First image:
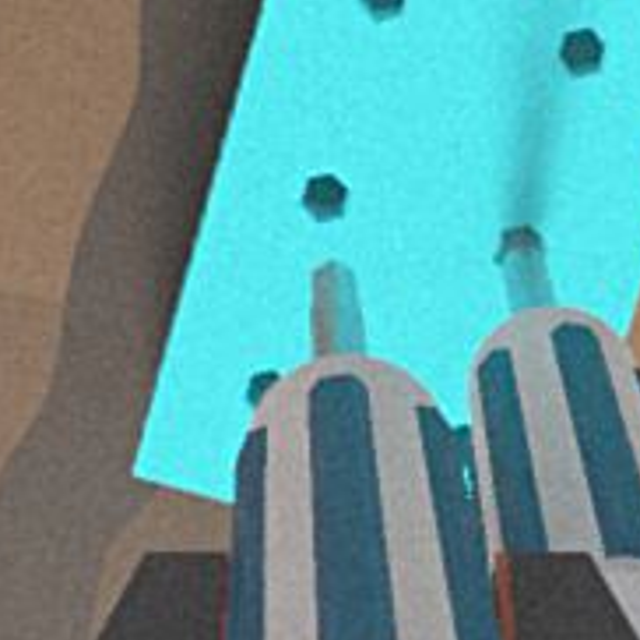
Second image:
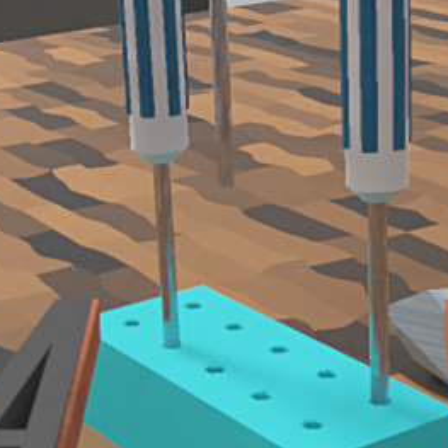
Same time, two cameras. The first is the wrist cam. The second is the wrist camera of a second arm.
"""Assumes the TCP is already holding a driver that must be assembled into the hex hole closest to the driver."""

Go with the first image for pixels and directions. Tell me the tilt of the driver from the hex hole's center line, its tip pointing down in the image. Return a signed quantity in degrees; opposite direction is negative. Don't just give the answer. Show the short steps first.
Tip at (333, 283)
50 mm back along its center line: (349, 472)
If it were straight, that would be at (328, 490)
The difference has a component of 18.5 px up in the image
At about 18.36 px/mm, that's 18.5 / 18.36 = 1.0 mm
Its rear end leans asin(1.0 / 50) = 1° that way, so its tip points down in the image
Answer: +1
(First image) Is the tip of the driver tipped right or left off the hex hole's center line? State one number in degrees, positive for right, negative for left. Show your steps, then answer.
Tip at (333, 283)
50 mm back along its center line: (349, 472)
If it were straight, that would be at (328, 490)
The difference has a component of 21.5 px right
At about 18.99 px/mm, that's 21.5 / 18.99 = 1.1 mm
Its rear end leans asin(1.1 / 50) = 1° that way, so its tip points left
Answer: -1
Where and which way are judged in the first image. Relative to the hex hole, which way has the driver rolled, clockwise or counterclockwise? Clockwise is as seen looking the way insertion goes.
Counterclockwise
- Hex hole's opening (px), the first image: (325, 196)
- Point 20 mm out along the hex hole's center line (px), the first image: (323, 250)
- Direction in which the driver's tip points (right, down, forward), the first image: [-0.02, -0.24, 0.97]
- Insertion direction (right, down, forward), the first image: [0.00, -0.26, 0.96]
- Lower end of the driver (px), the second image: (226, 186)
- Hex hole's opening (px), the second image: (234, 326)
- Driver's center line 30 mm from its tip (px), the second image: (219, 41)
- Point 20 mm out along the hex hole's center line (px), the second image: (230, 237)
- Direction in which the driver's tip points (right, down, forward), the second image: [0.03, 0.93, 0.36]
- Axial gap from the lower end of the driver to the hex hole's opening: 31.2 mm
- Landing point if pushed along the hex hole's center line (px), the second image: (233, 327)
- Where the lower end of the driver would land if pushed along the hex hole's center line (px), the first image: (335, 193)
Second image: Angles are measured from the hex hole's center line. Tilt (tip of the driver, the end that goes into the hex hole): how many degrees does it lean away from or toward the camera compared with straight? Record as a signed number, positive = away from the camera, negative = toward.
2°
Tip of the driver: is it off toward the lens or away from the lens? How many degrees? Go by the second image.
Away from the lens, 2°
